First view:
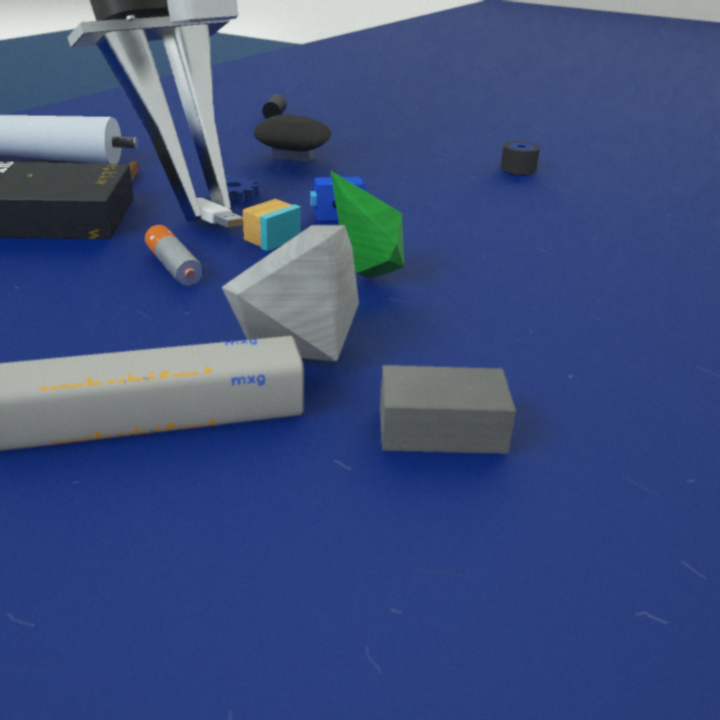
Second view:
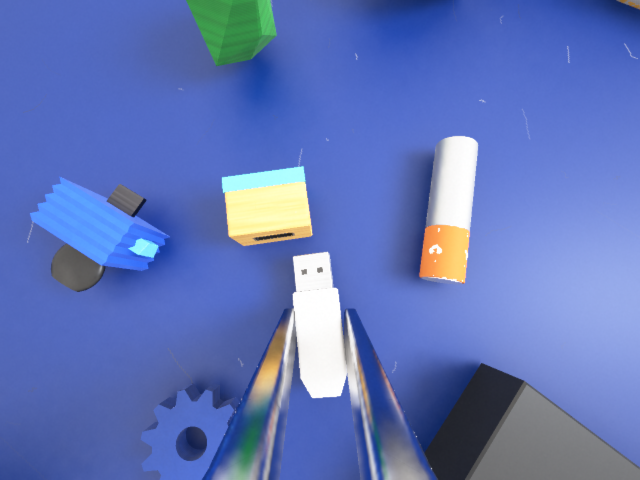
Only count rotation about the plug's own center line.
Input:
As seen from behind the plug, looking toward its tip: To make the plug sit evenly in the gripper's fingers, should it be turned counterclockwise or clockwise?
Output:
Clockwise
